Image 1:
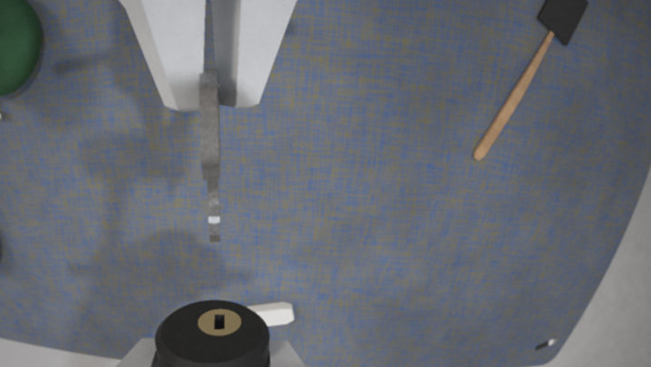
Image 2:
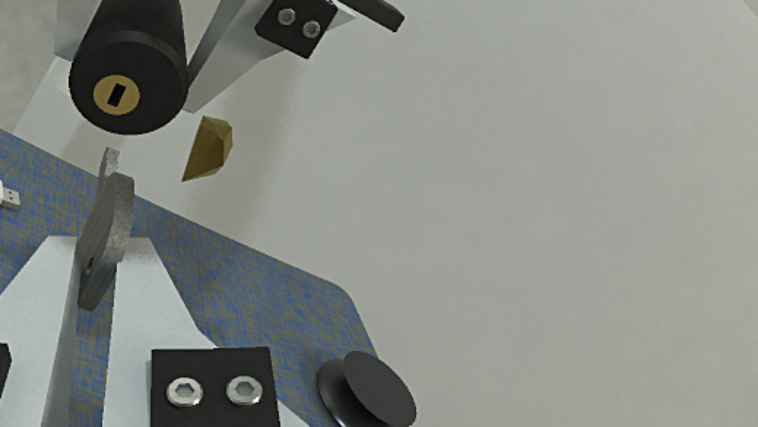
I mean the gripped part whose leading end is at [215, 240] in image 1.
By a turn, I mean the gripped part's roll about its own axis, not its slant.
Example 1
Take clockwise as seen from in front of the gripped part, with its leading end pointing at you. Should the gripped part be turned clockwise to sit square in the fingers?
Yes
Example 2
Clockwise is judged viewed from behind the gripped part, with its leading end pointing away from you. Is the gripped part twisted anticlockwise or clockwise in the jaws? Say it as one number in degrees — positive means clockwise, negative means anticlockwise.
23
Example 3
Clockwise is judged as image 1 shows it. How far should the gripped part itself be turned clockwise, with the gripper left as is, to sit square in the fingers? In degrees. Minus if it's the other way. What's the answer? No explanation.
-23
